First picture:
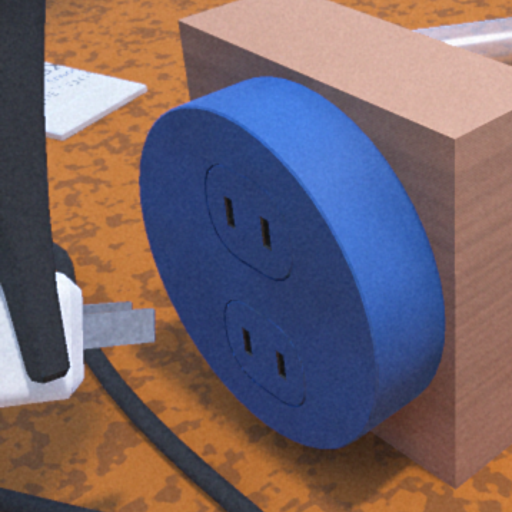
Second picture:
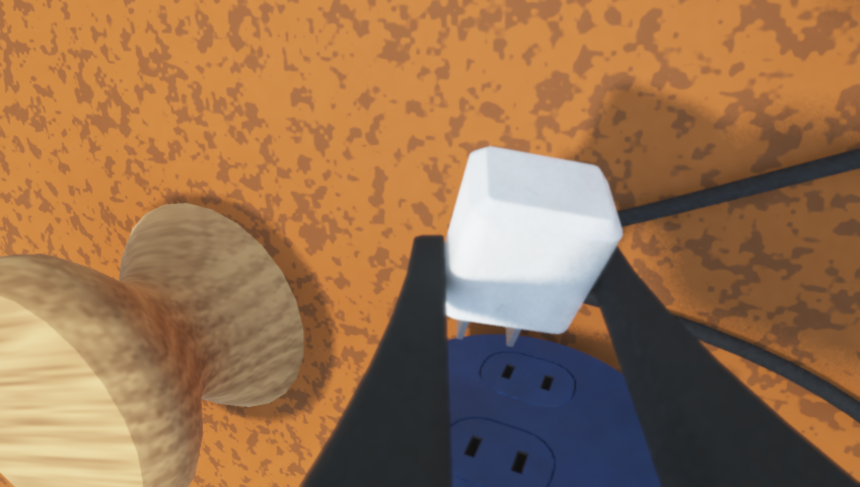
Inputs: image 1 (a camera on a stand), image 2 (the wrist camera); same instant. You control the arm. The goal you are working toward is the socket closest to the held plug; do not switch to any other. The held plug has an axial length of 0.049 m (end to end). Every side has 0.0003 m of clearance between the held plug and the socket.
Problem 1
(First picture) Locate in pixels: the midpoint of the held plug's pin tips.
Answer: (143, 320)
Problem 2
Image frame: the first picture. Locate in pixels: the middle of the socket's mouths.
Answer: (247, 223)
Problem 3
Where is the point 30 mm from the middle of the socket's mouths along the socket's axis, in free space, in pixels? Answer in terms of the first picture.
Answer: (127, 282)
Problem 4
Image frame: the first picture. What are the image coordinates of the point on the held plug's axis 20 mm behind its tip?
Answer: (36, 330)
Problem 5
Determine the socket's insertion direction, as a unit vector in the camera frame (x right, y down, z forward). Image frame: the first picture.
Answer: [0.68, -0.39, 0.62]
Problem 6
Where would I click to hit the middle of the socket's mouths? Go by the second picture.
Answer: (496, 453)
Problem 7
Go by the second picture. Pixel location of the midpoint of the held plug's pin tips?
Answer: (484, 333)
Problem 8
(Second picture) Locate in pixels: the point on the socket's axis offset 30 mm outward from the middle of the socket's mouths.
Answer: (510, 358)
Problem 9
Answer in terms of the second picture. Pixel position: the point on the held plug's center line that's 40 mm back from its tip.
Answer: (533, 215)
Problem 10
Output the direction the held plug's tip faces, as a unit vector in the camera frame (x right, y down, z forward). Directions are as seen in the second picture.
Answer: [-0.18, 0.70, 0.69]
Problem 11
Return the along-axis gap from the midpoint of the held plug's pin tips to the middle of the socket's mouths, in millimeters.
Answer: 32 mm
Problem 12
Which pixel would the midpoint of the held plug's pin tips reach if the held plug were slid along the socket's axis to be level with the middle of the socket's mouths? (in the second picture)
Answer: (471, 433)
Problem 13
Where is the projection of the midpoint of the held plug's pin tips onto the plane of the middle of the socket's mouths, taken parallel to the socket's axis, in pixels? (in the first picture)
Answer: (272, 252)
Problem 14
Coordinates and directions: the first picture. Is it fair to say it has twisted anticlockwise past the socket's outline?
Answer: Yes
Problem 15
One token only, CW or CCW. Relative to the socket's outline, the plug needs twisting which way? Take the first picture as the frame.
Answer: CW
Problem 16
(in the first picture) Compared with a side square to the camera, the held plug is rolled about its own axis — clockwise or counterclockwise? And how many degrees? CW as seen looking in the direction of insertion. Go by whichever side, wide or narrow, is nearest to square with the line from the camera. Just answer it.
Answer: clockwise, 8 degrees
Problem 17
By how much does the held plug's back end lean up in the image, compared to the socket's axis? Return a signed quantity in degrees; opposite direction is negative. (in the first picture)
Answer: 22
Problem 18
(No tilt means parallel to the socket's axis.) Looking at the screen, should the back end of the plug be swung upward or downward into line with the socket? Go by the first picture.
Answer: downward
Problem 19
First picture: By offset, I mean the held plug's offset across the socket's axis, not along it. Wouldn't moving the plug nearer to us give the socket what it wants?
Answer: No
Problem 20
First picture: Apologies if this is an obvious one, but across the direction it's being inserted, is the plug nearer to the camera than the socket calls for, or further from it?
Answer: nearer
